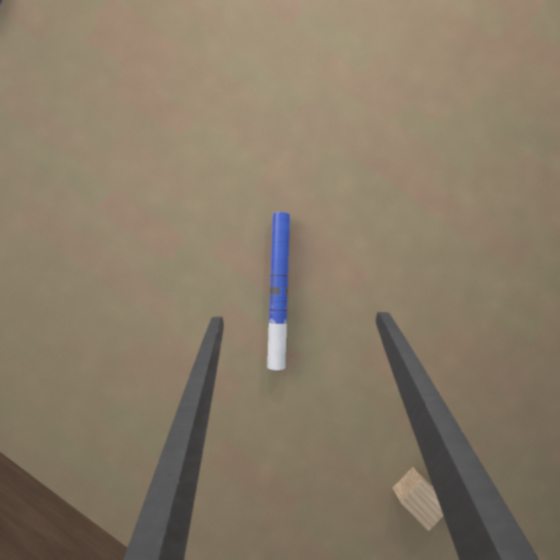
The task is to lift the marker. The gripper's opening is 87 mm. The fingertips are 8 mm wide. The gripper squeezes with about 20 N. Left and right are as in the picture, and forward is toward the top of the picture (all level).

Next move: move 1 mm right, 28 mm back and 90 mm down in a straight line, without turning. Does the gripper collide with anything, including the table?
No.
